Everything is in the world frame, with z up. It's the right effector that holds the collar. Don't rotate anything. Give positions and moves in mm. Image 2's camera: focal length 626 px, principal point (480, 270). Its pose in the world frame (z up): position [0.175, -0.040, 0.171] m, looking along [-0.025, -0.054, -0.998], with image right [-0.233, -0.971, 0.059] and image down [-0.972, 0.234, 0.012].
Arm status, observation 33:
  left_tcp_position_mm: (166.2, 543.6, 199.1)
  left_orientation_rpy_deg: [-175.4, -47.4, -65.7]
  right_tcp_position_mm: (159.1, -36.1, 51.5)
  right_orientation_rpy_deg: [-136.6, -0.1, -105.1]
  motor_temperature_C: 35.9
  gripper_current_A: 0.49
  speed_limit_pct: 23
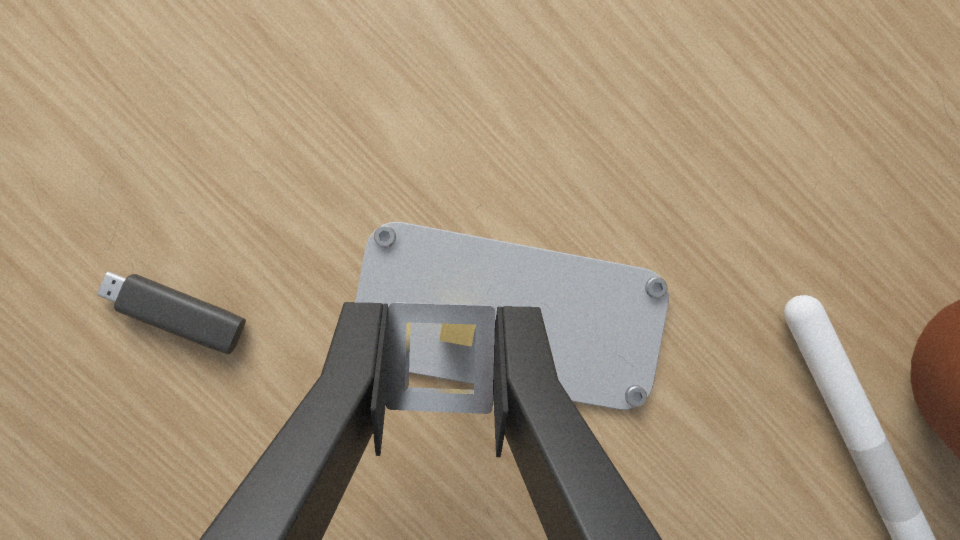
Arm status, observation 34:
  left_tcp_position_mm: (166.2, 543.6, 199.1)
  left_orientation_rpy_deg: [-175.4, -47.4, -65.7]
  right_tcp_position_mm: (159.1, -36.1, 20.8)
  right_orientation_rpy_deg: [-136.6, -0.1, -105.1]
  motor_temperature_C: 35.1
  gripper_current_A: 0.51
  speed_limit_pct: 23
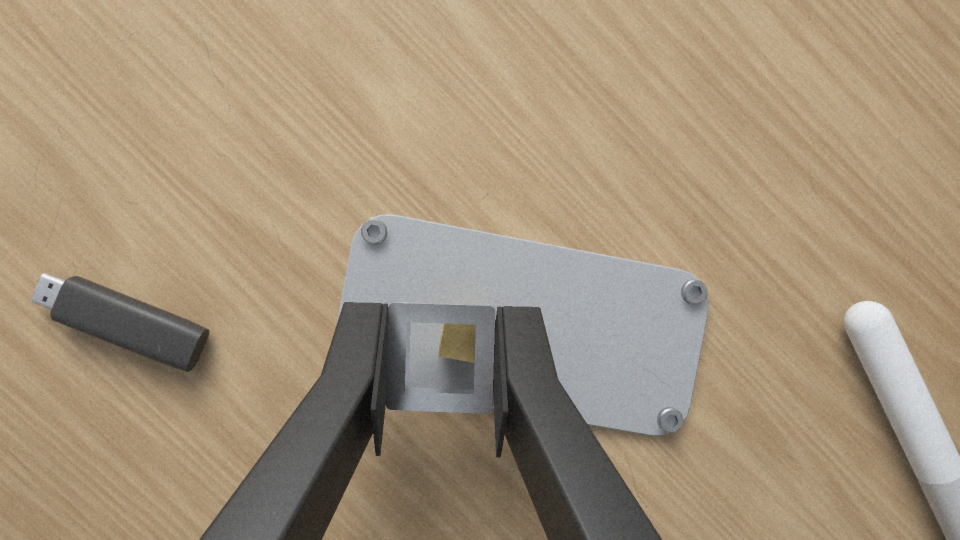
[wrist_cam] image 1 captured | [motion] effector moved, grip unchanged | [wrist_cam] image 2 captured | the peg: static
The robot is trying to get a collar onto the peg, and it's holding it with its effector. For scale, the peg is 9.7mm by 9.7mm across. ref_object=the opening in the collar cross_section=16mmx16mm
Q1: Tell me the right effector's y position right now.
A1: -36.1 mm

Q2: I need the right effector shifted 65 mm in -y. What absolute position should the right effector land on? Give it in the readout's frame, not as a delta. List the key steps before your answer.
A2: Now at (159.1, -36.1, 20.8)
Move by (0.0, -65.0, 0.0)
x: 159.1 + 0.0 = 159.1
y: -36.1 - 65.0 = -101.1
z: 20.8 + 0.0 = 20.8
=> (159.1, -101.1, 20.8)

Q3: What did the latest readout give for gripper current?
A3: 0.51 A
